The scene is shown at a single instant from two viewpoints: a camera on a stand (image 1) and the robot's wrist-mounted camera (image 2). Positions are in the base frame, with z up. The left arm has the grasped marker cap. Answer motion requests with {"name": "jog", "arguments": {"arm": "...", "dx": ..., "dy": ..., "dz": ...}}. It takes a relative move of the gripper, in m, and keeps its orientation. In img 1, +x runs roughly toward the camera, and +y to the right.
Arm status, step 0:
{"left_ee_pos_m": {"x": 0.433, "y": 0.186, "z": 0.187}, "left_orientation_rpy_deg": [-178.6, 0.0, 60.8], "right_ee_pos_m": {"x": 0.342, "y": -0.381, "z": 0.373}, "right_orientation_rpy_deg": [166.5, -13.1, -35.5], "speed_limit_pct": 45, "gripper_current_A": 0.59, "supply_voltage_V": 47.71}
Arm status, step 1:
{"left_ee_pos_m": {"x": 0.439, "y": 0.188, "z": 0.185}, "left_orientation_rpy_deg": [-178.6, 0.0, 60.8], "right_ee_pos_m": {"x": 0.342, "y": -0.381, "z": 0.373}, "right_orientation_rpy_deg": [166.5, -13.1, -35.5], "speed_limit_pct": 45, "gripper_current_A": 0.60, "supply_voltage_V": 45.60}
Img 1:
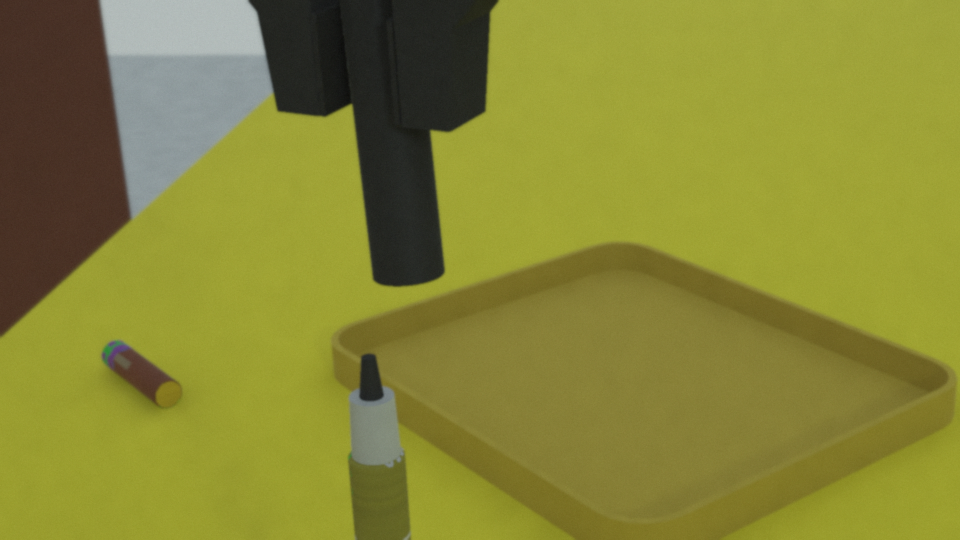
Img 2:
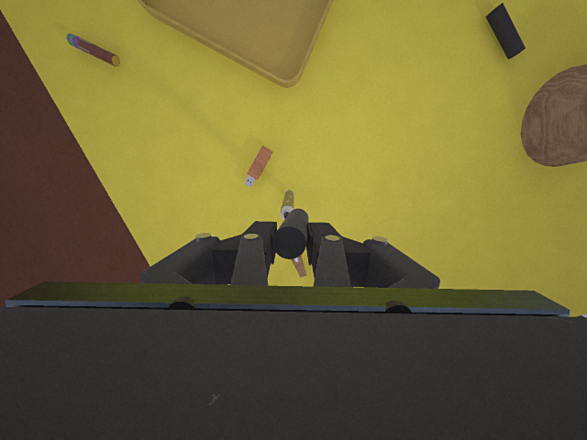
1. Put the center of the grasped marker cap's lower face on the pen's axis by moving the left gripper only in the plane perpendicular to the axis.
{"name": "jog", "arguments": {"arm": "left", "dx": -0.001, "dy": -0.008, "dz": 0.000}}
